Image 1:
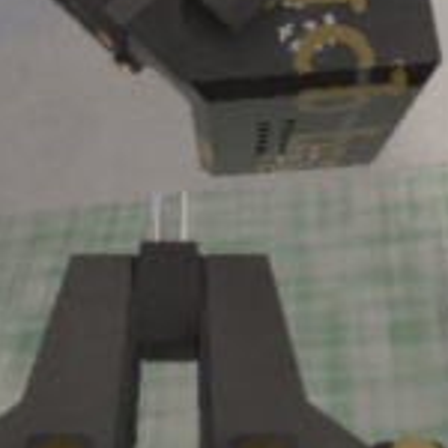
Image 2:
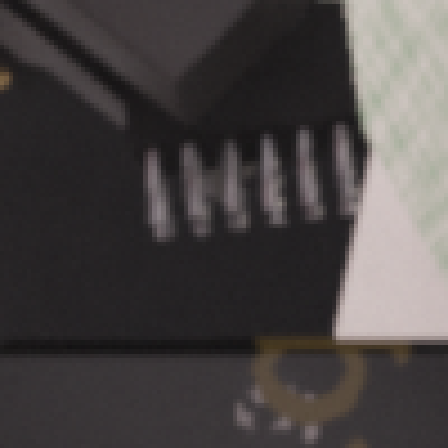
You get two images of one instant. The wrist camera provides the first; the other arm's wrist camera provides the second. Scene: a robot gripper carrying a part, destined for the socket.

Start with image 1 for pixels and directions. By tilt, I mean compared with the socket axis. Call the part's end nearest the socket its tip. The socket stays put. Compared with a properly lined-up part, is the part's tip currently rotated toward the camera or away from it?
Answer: The tip is rotated 6° away from the camera.
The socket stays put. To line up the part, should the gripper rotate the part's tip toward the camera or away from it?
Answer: Rotate the tip 6° toward the camera.
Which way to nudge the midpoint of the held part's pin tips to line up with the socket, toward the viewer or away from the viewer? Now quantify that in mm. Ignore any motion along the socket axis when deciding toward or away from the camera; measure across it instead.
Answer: Toward, 2 mm
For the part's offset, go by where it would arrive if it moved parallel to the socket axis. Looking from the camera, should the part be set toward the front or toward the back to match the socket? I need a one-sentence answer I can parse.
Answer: It should be set toward the front.
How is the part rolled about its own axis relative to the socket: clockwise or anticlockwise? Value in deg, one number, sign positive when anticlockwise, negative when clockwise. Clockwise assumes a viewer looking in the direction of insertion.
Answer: -3
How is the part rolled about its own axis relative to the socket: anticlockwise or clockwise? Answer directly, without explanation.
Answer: Clockwise
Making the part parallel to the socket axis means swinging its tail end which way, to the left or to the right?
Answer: Right
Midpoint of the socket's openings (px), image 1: (274, 138)
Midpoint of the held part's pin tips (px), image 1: (170, 210)
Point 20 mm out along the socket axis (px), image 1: (289, 276)
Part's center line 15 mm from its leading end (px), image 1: (169, 315)
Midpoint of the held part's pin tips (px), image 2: (255, 217)
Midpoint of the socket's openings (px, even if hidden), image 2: (243, 372)
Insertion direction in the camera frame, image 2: [-0.02, 0.84, -0.54]
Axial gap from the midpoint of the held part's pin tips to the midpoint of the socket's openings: 9 mm
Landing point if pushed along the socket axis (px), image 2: (253, 312)
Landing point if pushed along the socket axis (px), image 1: (167, 150)
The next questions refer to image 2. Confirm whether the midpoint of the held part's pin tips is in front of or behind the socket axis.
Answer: In front
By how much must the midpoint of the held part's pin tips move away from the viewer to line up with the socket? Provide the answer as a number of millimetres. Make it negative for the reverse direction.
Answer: +17
